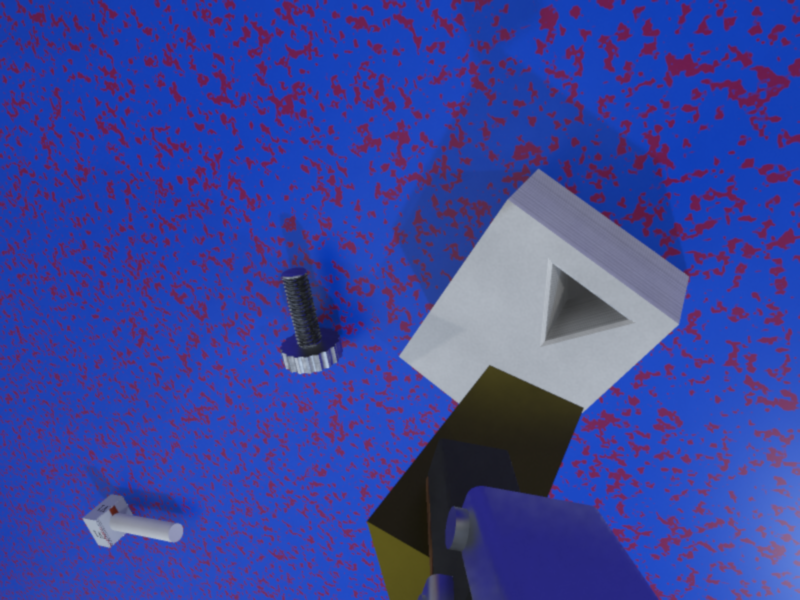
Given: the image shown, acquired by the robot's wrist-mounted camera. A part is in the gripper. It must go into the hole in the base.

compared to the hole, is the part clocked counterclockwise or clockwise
counterclockwise
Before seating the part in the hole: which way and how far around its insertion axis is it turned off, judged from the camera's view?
counterclockwise 18°
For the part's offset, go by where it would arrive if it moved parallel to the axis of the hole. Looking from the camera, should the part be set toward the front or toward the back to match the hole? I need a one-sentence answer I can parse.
It should be set toward the front.
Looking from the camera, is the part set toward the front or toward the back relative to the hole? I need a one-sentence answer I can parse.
It is set toward the back.
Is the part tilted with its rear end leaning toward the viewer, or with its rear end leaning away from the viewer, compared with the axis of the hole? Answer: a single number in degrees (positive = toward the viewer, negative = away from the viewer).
8
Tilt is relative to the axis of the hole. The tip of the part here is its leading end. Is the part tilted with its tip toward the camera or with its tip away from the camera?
It's tilted 8° with its tip away from the camera.
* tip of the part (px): [526, 408]
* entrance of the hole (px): [573, 310]
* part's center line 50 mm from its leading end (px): [445, 549]
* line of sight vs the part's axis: 32°
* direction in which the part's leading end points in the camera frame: [0.44, -0.31, 0.85]
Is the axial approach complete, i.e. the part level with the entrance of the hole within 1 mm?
no
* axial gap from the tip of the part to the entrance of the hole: 35.7 mm
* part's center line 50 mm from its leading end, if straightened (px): [440, 578]
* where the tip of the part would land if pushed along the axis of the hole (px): [564, 334]
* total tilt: 8°
